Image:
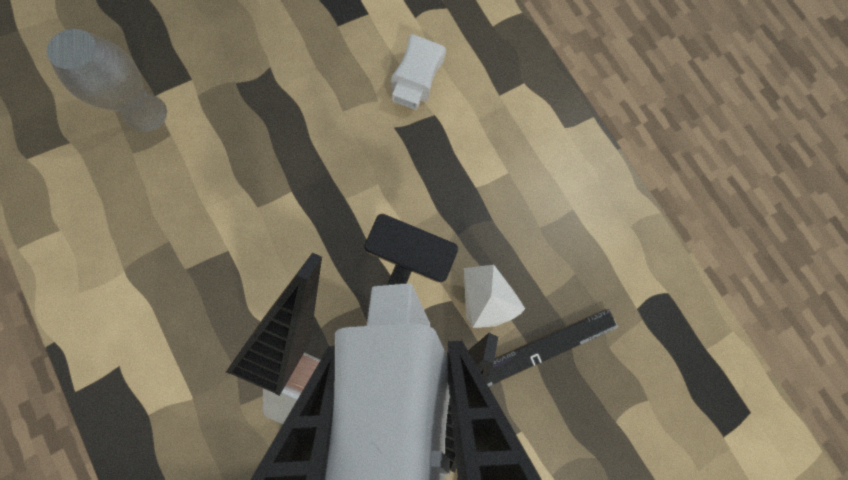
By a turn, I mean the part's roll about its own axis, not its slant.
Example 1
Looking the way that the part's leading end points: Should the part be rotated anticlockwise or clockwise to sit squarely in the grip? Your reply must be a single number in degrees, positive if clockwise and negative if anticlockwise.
13

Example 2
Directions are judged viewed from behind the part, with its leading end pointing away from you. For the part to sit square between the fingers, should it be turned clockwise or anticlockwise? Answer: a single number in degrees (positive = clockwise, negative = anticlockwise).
13

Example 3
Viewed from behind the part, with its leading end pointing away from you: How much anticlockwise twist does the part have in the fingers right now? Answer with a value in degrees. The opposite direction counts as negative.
13
